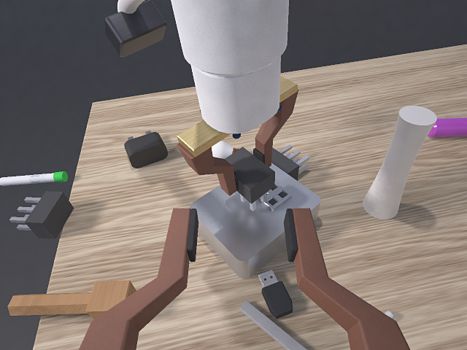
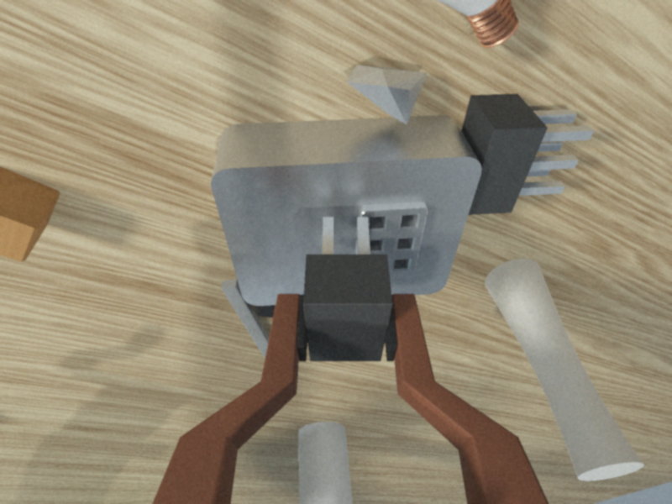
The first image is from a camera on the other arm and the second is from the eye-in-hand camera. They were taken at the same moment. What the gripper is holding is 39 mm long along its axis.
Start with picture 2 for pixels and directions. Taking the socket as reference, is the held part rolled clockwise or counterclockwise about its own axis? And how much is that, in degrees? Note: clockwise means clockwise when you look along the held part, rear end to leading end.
0 degrees
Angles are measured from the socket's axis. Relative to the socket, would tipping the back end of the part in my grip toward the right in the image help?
Yes
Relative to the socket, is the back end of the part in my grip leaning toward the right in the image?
No
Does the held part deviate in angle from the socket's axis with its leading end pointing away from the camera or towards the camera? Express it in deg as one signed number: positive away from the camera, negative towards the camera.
-3
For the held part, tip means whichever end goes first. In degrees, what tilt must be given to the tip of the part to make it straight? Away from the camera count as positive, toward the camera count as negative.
+3°
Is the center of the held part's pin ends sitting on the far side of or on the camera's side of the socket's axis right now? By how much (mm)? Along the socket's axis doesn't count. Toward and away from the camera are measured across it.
Camera's side, 8 mm
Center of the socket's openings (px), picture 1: (267, 189)
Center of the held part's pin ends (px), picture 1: (248, 196)
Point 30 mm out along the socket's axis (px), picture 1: (268, 165)
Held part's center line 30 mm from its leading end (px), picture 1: (246, 174)
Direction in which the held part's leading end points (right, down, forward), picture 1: [0.09, 0.63, 0.77]
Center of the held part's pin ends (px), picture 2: (344, 243)
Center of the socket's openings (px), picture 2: (390, 245)
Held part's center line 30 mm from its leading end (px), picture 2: (346, 311)
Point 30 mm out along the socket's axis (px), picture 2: (405, 308)
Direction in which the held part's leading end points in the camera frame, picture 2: [0.00, -0.77, 0.64]
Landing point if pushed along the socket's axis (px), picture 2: (344, 240)
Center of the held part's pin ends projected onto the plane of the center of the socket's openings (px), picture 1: (249, 197)
